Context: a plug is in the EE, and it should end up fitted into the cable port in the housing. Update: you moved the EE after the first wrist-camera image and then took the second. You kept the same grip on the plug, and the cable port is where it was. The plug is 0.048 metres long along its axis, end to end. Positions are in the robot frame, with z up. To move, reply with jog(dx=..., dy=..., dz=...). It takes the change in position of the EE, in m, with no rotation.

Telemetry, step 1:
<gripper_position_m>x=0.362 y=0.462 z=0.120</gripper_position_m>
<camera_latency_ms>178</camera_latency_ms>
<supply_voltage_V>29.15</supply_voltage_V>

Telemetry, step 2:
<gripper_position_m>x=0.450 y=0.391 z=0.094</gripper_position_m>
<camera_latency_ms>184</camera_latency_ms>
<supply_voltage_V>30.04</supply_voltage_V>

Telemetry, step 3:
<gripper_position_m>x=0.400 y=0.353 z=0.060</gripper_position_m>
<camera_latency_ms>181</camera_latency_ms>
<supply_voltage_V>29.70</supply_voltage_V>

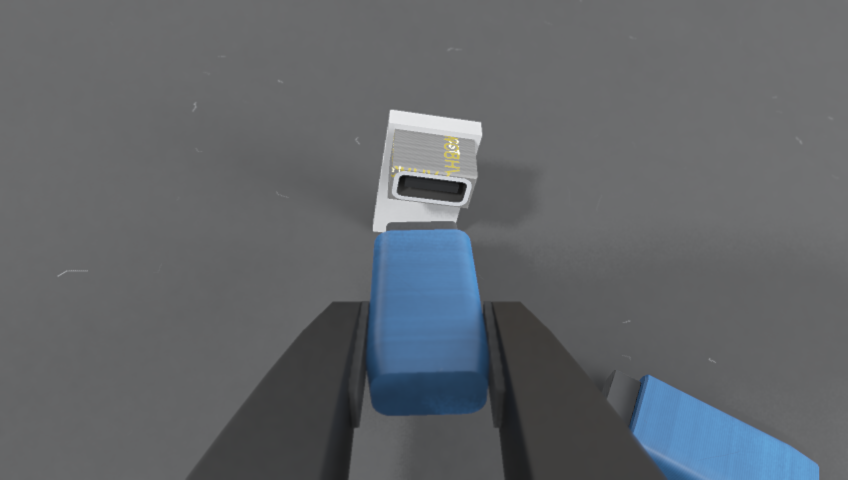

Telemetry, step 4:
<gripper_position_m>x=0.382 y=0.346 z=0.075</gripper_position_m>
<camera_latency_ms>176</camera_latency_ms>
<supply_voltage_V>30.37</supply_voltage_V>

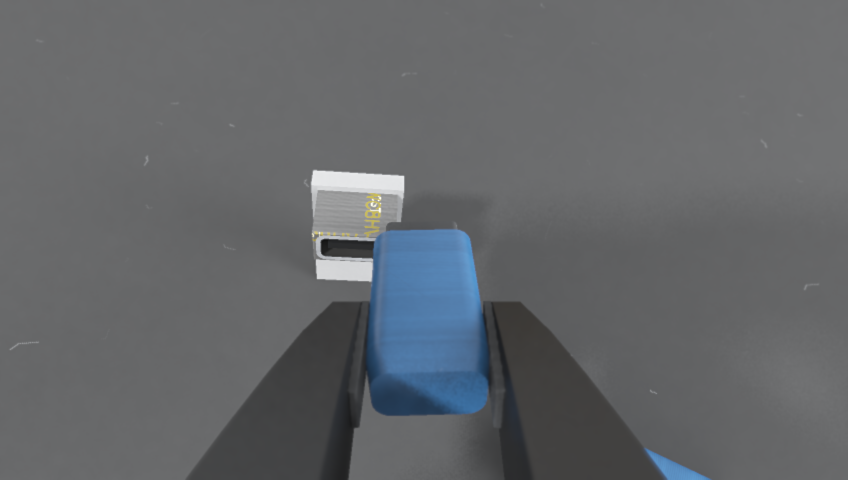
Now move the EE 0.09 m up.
jog(dx=0.000, dy=0.000, dz=0.090)
